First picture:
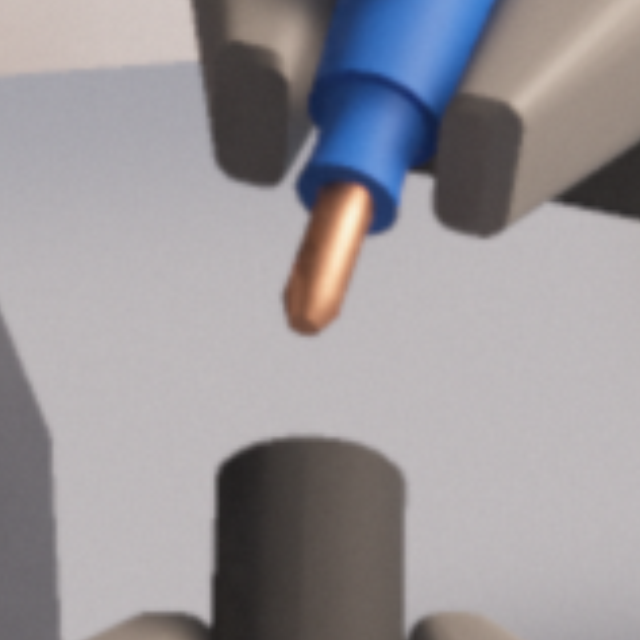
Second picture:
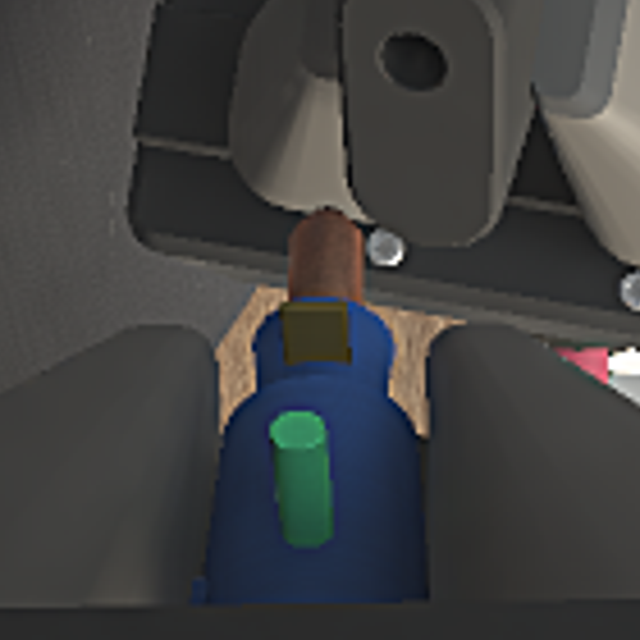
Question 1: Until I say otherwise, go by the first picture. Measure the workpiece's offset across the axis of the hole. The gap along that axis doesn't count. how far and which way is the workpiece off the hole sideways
1.4 mm left
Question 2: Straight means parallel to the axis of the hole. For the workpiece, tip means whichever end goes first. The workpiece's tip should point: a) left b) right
b
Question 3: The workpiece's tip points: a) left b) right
a
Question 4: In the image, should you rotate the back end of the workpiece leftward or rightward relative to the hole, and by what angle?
Leftward, 15.3°
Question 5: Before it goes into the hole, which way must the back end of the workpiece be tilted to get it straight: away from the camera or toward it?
The back end must be tilted 3.8° toward the camera.
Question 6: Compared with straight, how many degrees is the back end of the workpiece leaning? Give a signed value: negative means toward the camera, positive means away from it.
+3.8°
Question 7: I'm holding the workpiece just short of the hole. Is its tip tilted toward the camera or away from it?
Toward the camera.
